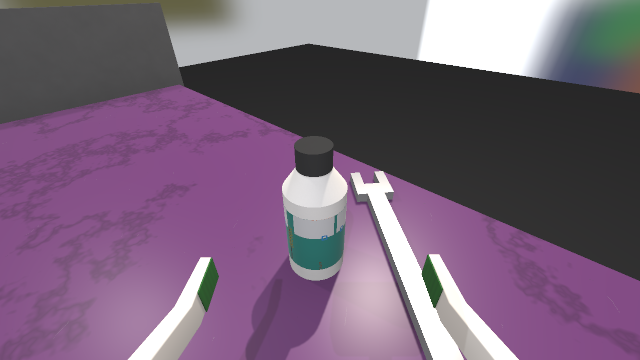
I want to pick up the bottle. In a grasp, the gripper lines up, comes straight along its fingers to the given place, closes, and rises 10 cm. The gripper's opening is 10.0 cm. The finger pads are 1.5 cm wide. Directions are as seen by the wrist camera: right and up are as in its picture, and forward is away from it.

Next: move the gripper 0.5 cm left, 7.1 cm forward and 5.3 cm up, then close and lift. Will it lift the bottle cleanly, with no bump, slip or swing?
Yes

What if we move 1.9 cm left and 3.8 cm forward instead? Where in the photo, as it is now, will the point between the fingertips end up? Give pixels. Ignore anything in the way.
[289, 246]

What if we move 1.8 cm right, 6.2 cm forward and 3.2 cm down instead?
[345, 283]
